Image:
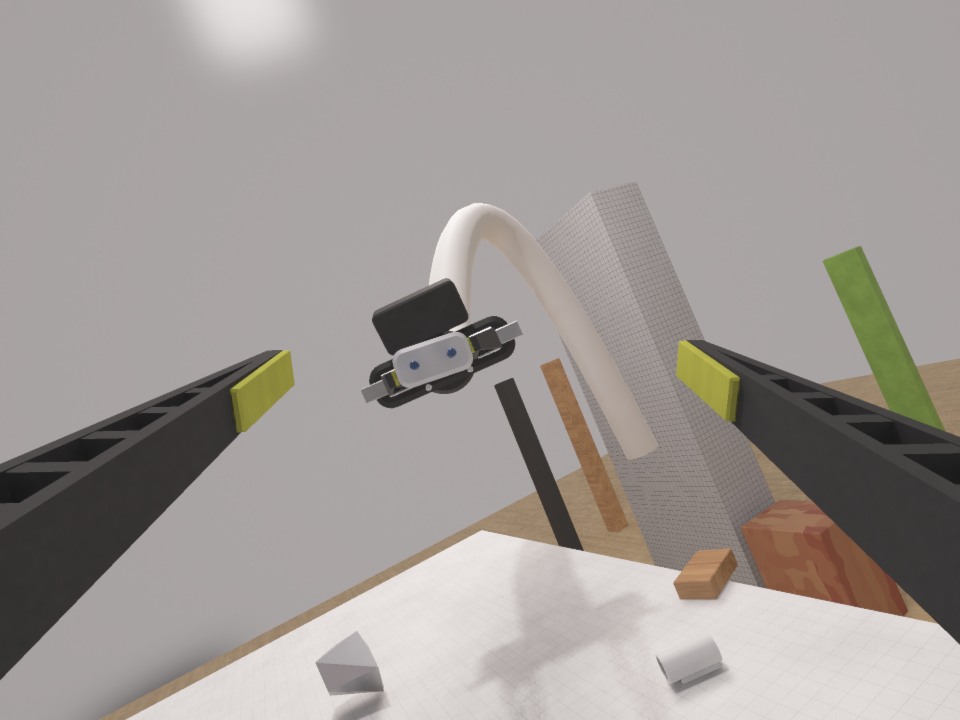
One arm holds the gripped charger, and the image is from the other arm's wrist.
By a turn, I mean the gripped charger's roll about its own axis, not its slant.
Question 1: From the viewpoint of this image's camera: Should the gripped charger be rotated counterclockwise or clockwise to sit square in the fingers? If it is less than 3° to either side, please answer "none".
Counterclockwise

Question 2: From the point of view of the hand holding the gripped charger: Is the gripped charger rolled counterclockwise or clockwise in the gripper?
Counterclockwise

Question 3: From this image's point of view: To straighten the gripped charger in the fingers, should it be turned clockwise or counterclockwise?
Counterclockwise
